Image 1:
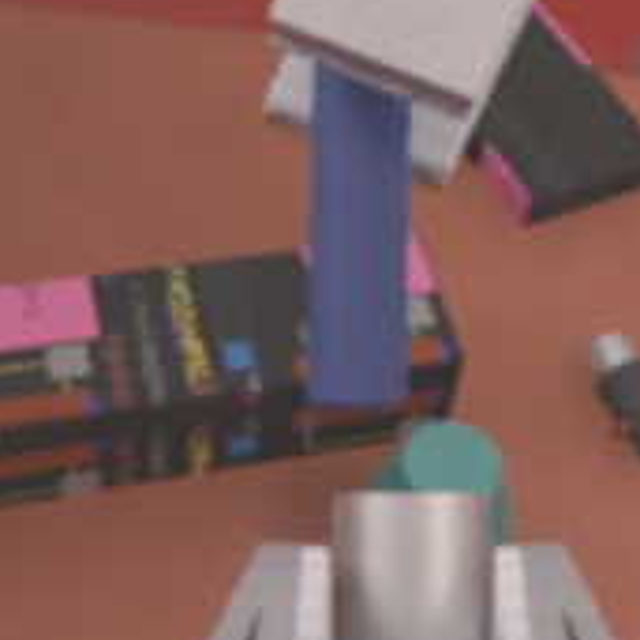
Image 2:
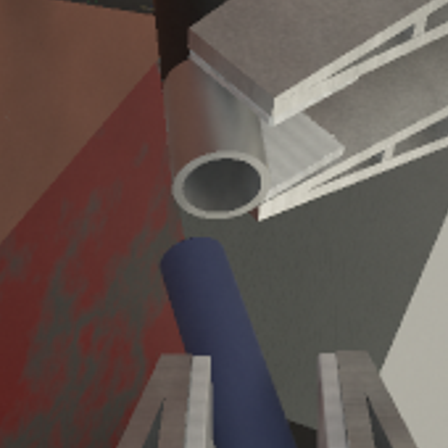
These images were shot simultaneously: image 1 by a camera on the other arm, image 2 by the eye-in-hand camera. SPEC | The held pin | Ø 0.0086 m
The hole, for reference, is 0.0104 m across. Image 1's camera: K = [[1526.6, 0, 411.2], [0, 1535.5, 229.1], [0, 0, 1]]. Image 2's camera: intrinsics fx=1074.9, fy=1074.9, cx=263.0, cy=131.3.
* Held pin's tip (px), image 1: (356, 405)
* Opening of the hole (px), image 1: (411, 494)
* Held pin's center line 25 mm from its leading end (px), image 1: (361, 112)
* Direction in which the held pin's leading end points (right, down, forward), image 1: [-0.02, 1.00, -0.02]
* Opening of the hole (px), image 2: (222, 186)
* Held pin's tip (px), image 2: (191, 256)
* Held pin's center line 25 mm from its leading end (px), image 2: (247, 422)
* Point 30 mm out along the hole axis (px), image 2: (251, 384)
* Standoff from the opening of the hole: 8 mm
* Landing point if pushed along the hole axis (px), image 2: (186, 211)
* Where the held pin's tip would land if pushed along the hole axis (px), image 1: (355, 495)
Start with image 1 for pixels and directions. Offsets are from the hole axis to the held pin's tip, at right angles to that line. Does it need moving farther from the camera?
No.
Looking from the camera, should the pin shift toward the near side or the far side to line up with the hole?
Near side
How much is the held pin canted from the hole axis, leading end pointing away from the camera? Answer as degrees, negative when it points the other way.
10
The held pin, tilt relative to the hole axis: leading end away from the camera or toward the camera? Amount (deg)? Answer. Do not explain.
Away, 10°
